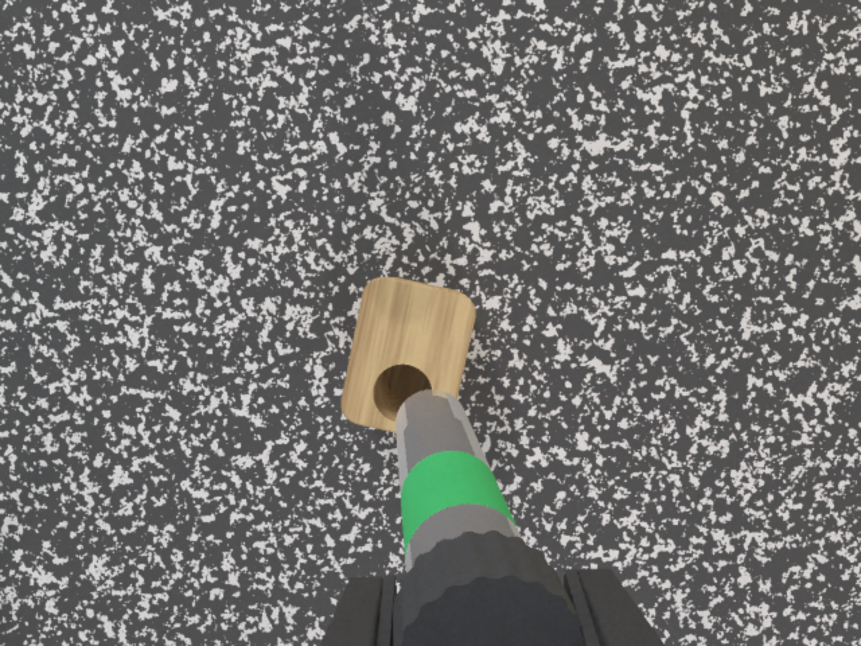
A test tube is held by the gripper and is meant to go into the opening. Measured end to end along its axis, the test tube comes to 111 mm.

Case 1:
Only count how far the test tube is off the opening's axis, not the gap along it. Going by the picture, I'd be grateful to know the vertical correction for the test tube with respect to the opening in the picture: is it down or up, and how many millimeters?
Up, 1.2 mm
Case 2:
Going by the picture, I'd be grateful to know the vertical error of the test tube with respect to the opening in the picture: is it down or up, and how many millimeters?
Down, 1.2 mm
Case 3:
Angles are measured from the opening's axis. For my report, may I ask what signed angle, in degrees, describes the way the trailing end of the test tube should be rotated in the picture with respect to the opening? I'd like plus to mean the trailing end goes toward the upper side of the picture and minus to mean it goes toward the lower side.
+6°
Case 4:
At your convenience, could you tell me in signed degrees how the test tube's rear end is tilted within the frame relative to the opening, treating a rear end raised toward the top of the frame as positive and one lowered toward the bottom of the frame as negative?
-6°
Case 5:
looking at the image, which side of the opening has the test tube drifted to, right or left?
right
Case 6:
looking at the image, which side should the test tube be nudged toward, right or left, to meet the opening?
left
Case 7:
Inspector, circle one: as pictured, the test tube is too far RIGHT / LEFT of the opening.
Right
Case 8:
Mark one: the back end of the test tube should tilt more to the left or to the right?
left
